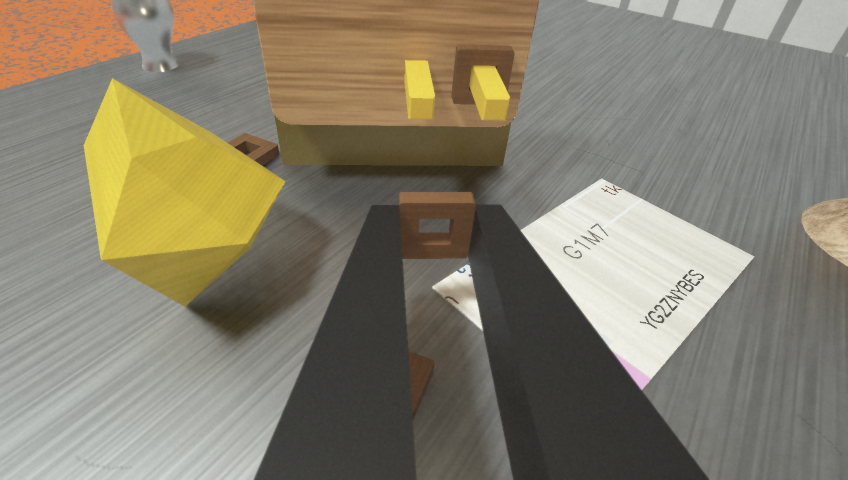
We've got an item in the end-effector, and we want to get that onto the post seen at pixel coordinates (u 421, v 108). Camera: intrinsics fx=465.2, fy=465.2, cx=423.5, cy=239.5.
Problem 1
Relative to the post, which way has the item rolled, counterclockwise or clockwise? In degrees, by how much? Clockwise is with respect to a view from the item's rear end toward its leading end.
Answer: 0°
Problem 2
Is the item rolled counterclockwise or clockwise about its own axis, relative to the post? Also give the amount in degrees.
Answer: 0°
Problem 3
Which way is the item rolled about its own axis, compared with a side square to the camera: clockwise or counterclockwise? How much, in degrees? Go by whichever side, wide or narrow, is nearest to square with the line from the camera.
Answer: clockwise, 10°
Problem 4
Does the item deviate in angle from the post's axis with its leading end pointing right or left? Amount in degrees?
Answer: 0°
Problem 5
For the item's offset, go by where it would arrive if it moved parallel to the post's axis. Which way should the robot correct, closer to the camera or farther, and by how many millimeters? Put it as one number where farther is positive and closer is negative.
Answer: -14 mm
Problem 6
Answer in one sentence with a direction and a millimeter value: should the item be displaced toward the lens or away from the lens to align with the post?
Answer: It should be displaced 14 mm toward the lens.
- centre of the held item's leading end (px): (433, 220)
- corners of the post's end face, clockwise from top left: (411, 98), (433, 98), (431, 118), (410, 118)
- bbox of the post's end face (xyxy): [410, 98, 433, 118]
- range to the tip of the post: 12.5 cm
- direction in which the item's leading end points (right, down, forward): [-0.07, -0.66, 0.75]
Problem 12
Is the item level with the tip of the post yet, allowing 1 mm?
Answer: no
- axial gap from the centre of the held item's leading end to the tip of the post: 29 mm
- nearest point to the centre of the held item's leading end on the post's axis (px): (431, 170)
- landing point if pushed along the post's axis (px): (424, 154)
